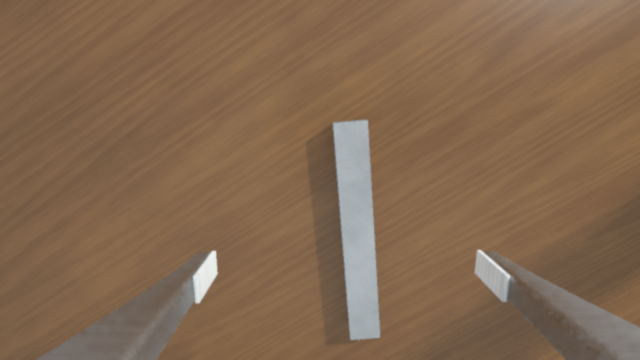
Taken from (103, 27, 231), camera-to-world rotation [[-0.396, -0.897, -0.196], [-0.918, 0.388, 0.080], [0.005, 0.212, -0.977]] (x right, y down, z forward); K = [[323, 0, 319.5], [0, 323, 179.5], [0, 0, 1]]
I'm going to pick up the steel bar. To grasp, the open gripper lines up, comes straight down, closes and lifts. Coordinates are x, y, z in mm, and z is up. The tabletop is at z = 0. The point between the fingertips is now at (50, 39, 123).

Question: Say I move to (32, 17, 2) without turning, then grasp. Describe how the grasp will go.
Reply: It's held firmly, and lifts cleanly.

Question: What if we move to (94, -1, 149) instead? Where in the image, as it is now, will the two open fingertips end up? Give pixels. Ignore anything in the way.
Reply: (248, 100) and (628, 99)

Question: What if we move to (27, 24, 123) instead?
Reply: (279, 298) and (531, 297)

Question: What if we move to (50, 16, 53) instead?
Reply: (291, 190) and (455, 190)

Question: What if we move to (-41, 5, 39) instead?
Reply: (364, 301) and (505, 300)
